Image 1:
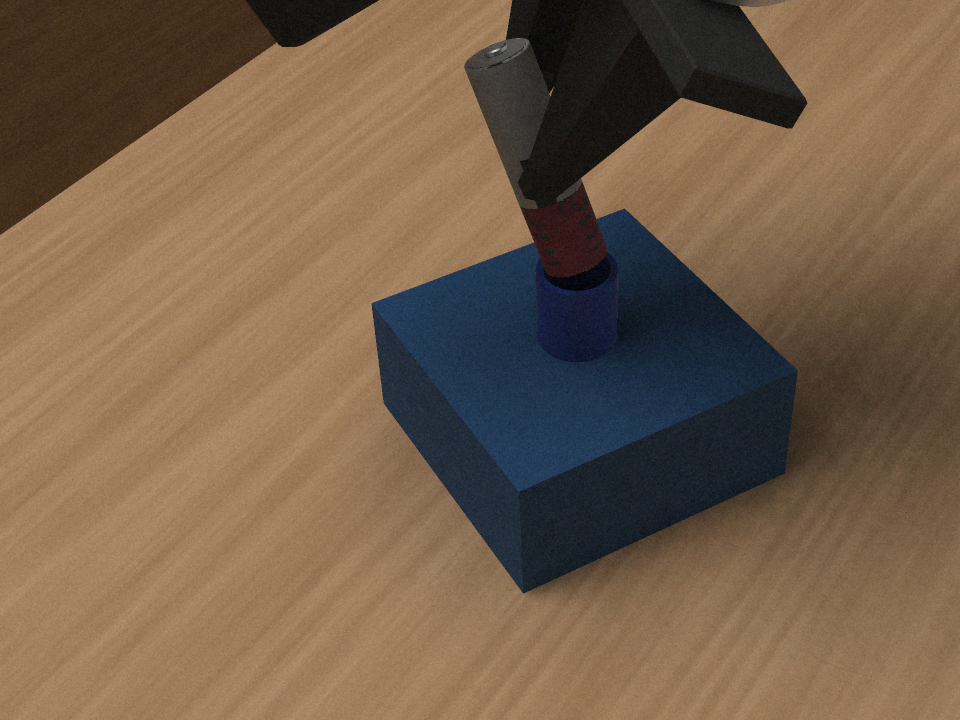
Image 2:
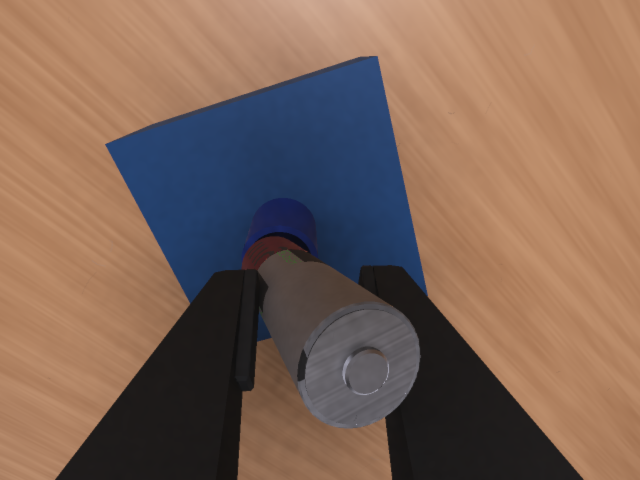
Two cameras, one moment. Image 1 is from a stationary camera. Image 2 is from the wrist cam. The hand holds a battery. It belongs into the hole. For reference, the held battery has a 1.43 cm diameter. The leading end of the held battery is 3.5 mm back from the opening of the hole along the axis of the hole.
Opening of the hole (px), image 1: [576, 269]
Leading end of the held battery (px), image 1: [577, 260]
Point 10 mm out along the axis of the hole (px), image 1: [576, 232]
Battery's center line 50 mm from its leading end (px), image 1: [496, 52]
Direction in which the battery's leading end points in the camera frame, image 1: [0.36, 0.82, 0.45]
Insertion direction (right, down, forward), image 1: [0.05, 0.74, 0.67]
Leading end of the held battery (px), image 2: [273, 267]
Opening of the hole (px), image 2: [280, 260]
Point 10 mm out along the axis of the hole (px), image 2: [277, 283]
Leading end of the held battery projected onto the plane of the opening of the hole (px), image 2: [274, 259]
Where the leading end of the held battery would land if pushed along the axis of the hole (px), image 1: [577, 273]
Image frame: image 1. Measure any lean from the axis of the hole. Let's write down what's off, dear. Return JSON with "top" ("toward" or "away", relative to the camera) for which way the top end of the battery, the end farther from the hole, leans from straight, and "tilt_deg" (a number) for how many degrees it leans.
{"top": "away", "tilt_deg": 12}
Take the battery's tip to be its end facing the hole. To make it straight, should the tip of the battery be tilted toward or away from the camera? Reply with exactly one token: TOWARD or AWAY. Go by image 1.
AWAY
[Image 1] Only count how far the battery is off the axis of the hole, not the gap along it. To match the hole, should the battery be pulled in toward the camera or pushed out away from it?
Pushed out
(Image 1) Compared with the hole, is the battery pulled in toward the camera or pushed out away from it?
Pulled in
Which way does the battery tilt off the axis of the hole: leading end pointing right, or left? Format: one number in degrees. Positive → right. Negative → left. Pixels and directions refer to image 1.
19
